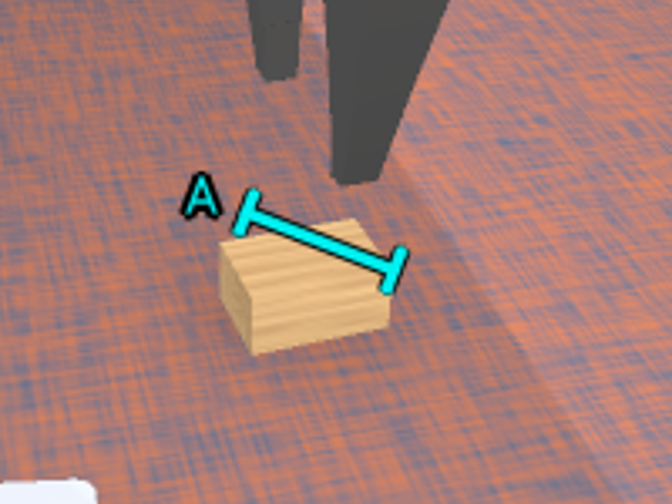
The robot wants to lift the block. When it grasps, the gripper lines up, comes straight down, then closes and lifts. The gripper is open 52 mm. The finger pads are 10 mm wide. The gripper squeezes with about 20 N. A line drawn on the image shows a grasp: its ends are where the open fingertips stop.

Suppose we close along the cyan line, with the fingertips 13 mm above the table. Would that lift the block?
No.
